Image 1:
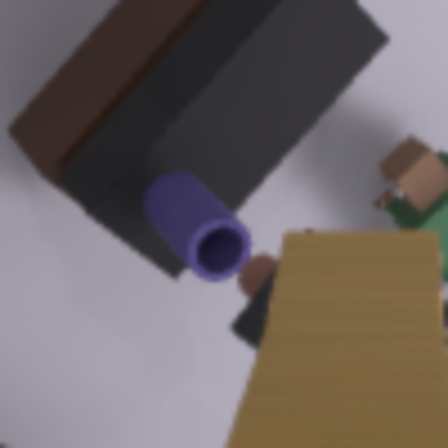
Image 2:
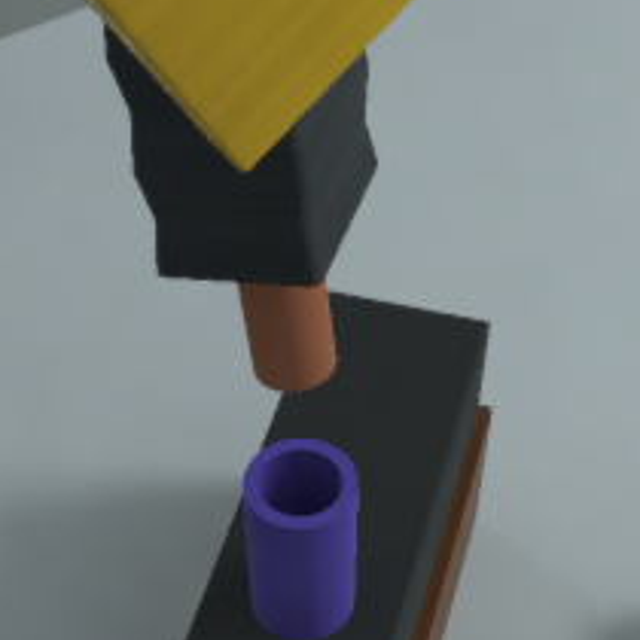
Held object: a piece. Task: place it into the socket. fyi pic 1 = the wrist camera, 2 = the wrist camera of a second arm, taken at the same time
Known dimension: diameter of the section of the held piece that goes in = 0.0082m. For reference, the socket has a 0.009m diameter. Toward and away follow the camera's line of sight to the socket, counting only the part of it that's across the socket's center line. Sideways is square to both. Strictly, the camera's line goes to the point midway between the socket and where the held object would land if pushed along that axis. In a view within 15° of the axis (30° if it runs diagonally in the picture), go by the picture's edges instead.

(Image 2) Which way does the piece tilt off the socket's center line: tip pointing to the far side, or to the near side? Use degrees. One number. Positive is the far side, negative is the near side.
-9
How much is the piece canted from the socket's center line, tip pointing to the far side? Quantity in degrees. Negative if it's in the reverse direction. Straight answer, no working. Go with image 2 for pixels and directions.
-9
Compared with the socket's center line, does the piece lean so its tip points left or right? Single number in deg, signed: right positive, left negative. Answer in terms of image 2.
+6
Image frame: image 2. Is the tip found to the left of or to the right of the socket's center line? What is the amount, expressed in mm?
0.3 mm left
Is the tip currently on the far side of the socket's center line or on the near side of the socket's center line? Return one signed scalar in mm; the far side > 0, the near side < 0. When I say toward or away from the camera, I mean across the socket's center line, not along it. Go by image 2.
+2.2
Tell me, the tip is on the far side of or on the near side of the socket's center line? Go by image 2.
Far side
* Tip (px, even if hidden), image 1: (259, 276)
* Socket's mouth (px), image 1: (220, 250)
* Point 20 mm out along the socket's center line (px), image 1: (267, 300)
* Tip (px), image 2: (295, 367)
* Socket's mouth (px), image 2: (300, 482)
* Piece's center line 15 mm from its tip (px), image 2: (273, 233)
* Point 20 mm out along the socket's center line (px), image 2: (297, 349)
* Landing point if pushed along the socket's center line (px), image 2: (297, 466)
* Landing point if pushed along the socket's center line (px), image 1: (224, 239)
